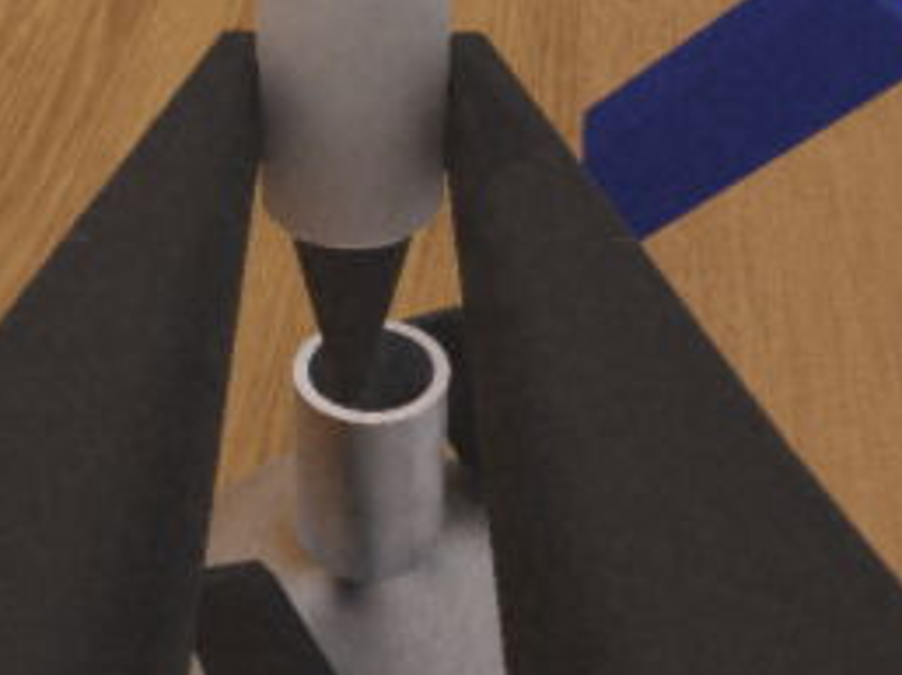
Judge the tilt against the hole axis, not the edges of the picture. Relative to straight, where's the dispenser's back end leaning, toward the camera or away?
It's leaning away from the camera.

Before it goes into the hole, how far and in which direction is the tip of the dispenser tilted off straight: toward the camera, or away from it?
2° toward the camera

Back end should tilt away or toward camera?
toward

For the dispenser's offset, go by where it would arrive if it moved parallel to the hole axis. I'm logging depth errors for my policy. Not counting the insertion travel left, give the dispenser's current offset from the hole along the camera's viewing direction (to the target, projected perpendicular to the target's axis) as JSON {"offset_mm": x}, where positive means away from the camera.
{"offset_mm": -12.2}

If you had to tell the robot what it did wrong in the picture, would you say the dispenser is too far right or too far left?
I'd say it's too far left.

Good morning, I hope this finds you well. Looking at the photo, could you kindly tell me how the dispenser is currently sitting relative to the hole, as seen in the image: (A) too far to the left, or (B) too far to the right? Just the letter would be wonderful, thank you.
A

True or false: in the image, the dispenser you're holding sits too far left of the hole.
True
